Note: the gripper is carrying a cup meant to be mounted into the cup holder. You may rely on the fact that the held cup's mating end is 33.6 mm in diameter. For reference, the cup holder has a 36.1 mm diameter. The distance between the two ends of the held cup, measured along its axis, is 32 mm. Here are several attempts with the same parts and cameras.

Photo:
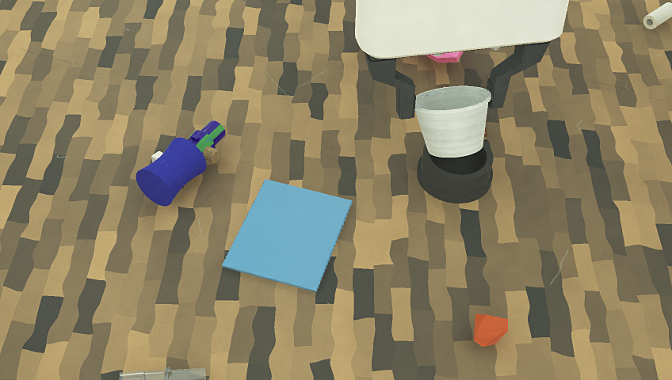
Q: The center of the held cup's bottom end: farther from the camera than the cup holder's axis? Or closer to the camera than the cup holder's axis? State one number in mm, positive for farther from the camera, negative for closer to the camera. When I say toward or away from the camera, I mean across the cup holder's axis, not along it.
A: -5

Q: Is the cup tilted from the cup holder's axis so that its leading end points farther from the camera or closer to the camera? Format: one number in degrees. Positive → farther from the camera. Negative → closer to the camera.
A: -22
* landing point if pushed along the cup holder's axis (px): [453, 159]

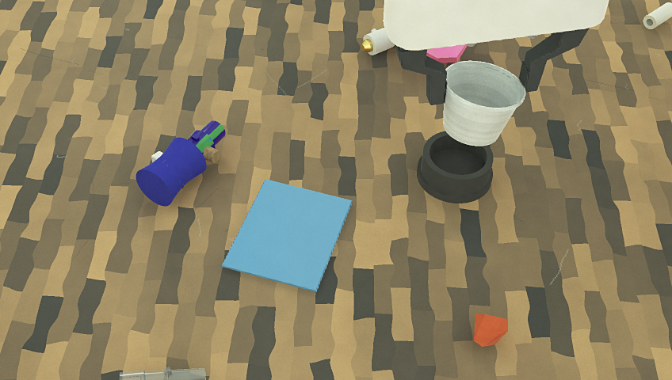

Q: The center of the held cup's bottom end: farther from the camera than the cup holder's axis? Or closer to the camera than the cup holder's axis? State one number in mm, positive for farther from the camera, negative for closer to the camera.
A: -9

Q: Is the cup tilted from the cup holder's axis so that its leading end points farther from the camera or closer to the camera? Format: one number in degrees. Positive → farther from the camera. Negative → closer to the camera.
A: -8
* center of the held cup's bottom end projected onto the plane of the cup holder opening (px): [463, 164]

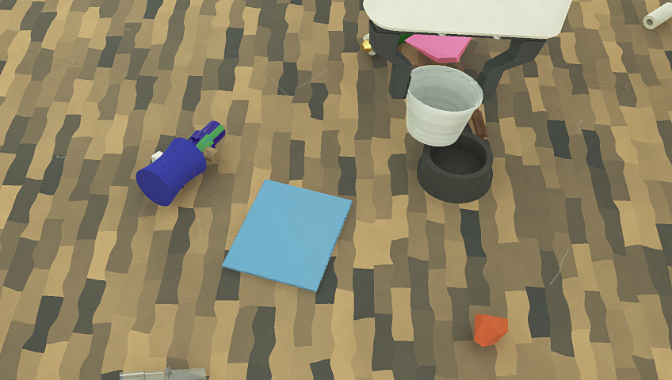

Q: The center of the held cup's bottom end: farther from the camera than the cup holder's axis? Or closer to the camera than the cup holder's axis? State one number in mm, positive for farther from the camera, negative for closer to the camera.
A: +11

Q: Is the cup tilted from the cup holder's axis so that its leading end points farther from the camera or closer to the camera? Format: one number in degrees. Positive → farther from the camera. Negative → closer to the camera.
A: -6
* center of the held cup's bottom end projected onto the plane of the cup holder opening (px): [431, 138]

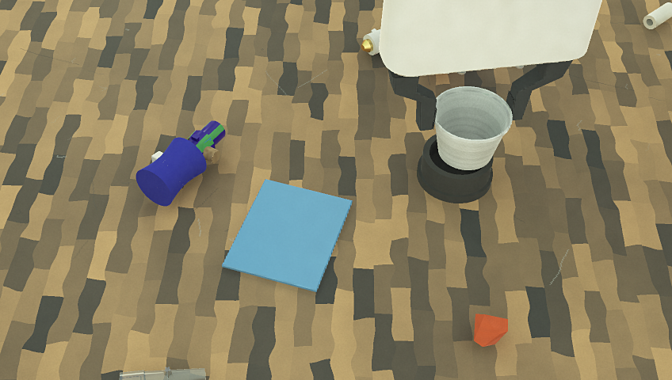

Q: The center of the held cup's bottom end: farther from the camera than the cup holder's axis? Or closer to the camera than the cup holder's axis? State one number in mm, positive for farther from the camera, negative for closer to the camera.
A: +1

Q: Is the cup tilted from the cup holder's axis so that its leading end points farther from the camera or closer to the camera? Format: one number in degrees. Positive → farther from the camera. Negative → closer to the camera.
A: +1
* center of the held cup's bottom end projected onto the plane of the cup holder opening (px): [464, 154]

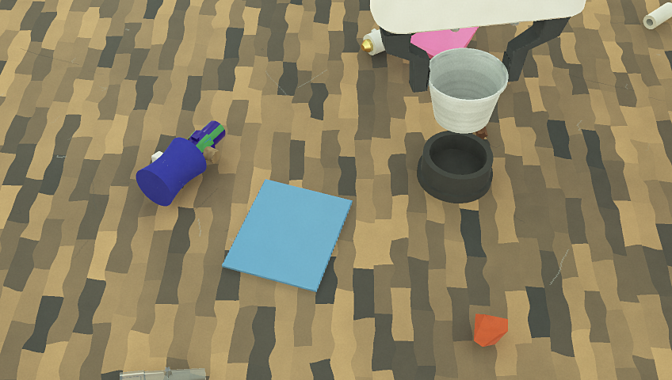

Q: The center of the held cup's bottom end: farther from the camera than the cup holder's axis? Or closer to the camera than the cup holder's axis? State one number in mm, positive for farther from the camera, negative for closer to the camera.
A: +6

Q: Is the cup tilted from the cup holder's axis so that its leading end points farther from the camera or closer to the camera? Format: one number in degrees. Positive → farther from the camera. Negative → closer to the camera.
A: +1
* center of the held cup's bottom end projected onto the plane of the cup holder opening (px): [455, 147]

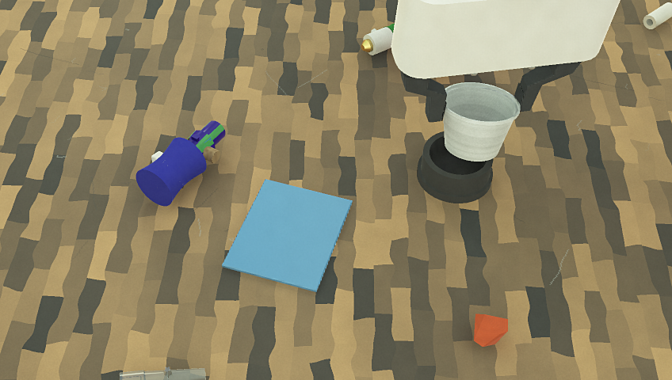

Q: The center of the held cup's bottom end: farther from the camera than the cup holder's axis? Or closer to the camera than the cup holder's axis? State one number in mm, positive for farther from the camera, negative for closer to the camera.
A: +3

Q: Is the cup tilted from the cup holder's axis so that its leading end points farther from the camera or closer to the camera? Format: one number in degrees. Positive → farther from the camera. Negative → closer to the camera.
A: -12
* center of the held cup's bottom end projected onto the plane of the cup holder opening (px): [470, 153]

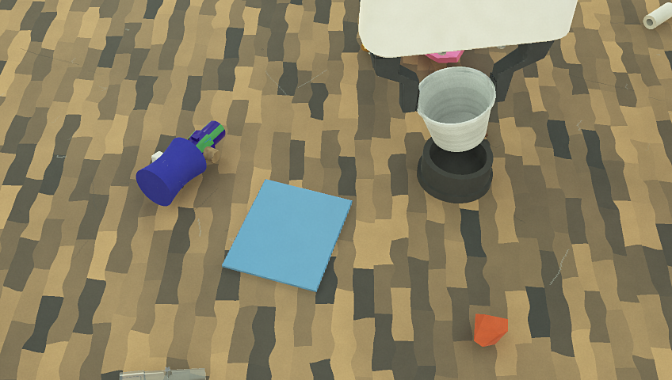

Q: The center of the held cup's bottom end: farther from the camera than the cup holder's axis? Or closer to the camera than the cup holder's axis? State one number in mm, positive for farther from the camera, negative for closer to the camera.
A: +5

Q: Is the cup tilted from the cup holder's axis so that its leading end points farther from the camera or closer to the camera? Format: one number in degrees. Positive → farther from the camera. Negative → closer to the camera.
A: +7
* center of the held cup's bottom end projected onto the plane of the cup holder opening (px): [455, 147]

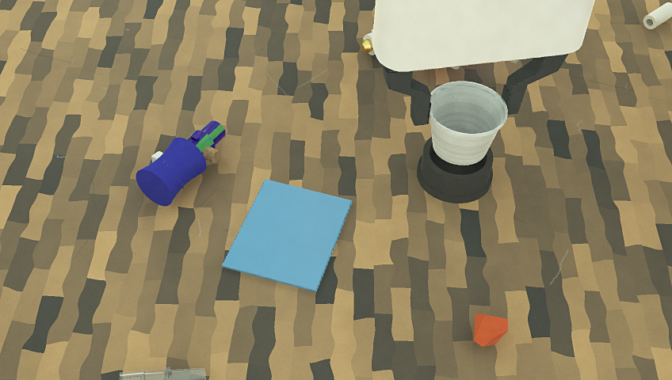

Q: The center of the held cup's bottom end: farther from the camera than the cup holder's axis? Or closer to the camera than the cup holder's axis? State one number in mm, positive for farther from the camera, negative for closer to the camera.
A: 0

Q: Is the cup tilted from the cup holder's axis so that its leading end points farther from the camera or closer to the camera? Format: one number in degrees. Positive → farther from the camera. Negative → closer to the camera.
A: 0
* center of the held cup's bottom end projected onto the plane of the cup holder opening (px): [458, 154]
